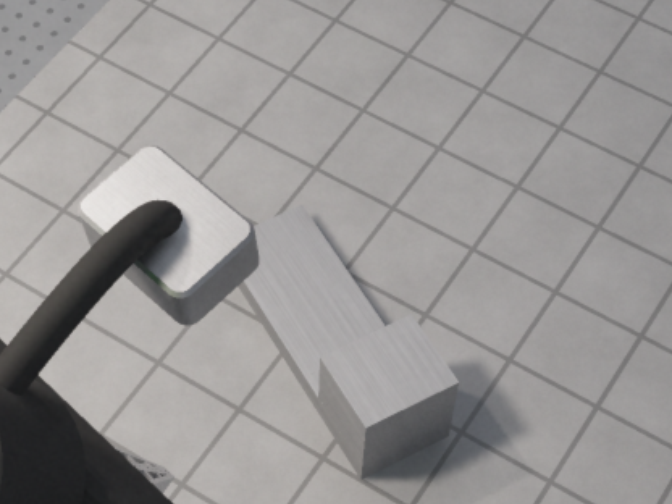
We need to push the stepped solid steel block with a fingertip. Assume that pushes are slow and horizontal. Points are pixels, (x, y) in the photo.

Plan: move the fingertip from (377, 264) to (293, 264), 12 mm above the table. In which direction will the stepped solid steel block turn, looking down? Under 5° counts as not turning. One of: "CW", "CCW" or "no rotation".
CCW
